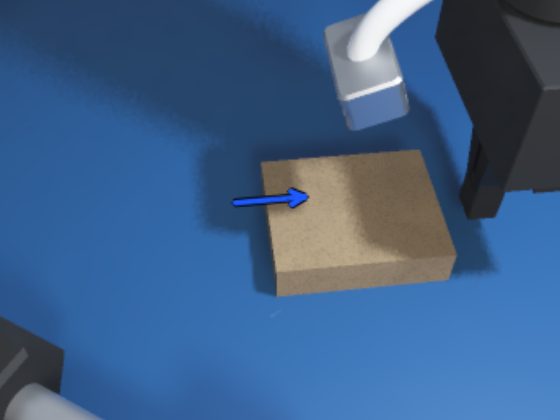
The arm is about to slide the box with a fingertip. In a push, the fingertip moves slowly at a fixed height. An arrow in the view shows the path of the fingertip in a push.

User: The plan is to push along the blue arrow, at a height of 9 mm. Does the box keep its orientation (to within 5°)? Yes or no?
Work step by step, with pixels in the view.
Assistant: The push goes from (235, 202) to (304, 196).
In the view, it goes mostly right.
The center of mass is at (351, 219).
The push's line passes above the center of mass.
Pushing right, above the center of mass, turns it clockwise.
Answer: No
